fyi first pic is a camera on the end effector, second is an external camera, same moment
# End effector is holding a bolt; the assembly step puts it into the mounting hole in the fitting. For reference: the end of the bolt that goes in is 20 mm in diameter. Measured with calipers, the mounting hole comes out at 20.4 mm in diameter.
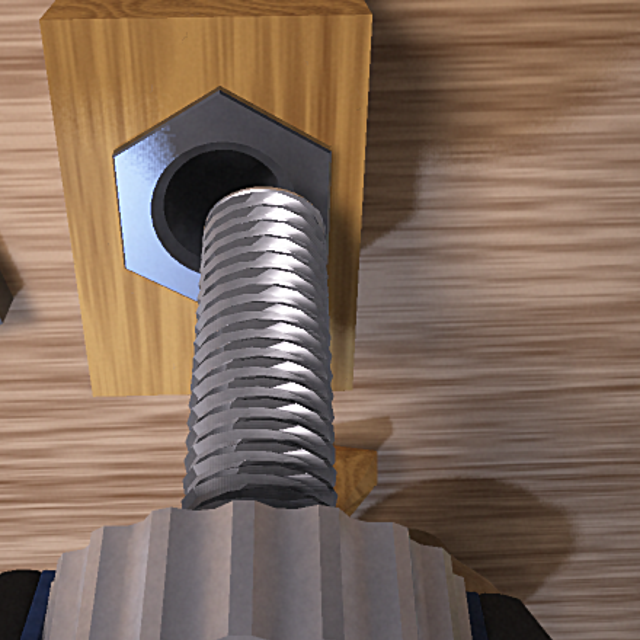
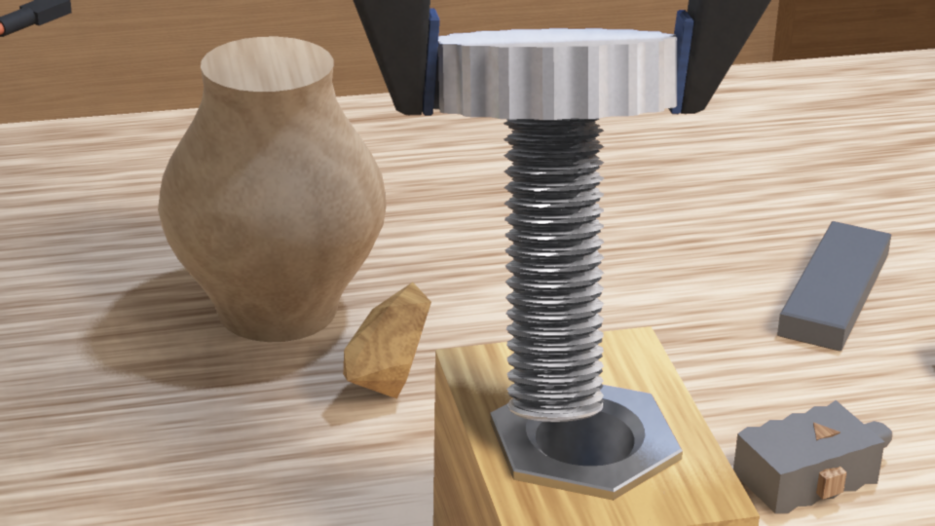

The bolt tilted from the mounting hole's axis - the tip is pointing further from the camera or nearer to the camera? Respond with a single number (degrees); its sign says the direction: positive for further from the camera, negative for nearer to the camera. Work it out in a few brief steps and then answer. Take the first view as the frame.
If it were straight, the bolt would be seen about 25° from end-on
It's seen about 44° from end-on
Its back end leans 44 - 25 = 19° further from the camera, so its tip points nearer to the camera
Answer: -19
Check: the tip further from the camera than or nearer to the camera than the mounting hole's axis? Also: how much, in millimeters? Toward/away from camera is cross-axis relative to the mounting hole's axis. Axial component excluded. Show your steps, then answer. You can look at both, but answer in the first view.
The first view: tip at [264, 229], mounting hole at [224, 212]
The second view: tip at [555, 408], mounting hole at [585, 429]
Let g be the gap along the axis, d the offset away from the first view's camera, and s the offset to the right in the first view
s ≈ 6.5 mm
In the first view it looks 2.4 mm out along the axis: 0.41 g + 0.91 d - 0.05 s = 2.4
In the second view it looks 3.8 mm out along the axis: 0.81 g + 0.56 d - 0.18 s = 3.8
Solving: g = 5.9 mm, d = 0.3 mm
Answer: 0.3 mm further
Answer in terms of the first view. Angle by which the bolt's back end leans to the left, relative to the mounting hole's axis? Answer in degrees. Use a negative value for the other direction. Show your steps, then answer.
Tip at [264, 229]
50 mm back along its center line: [259, 509]
If it were straight, that would be at [275, 417]
The difference has a component of 14.4 px to the left
At about 8.35 px/mm, that's 14.4 / 8.35 = 1.7 mm
Its back end leans asin(1.7 / 50) = 2° that way, so its tip points to the right
Answer: 2
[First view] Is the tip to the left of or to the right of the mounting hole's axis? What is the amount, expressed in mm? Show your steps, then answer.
Tip at [264, 229], mounting hole at [224, 212]
Gap along the axis ≈ 5.8 mm
Pushed straight in, it lands at [263, 214]
Its miss has a component of 39.1 px to the right
Scale that way ≈ 6.01 px/mm
Offset = 39.1 / 6.01 = 6.5 mm
Answer: 6.5 mm right
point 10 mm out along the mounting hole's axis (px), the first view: [223, 239]
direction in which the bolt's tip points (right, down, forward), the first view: [0.01, -0.79, 0.61]
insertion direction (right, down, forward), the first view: [-0.03, -0.54, 0.84]
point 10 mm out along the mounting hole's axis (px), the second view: [588, 389]
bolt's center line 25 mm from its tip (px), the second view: [554, 288]
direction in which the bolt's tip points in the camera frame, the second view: [0.02, 0.98, 0.20]
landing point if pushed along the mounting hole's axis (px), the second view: [554, 432]
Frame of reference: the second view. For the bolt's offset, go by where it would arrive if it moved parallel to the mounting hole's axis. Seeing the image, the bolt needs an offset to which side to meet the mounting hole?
The right
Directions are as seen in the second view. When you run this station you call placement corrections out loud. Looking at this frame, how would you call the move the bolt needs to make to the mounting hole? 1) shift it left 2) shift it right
2
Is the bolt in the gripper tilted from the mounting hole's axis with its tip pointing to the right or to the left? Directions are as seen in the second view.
right
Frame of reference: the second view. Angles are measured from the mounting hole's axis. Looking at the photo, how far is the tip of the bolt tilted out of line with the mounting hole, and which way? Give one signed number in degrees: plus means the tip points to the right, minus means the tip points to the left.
4°
